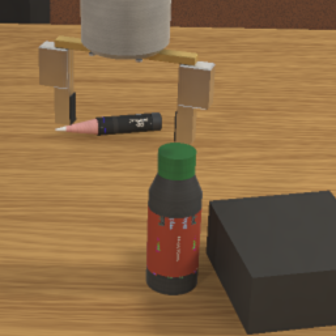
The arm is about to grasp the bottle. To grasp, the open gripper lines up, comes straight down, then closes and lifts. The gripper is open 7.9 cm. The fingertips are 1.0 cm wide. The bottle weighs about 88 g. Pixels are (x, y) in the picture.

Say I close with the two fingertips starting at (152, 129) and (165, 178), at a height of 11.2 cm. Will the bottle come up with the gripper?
No.
